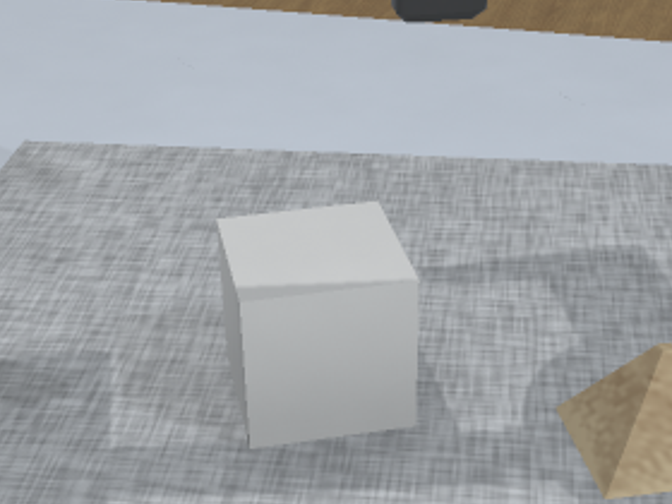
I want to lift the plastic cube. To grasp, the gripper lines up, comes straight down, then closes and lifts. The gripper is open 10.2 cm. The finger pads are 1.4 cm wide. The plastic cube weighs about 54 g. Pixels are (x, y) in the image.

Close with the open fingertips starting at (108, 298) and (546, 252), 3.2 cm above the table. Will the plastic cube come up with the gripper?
Yes.
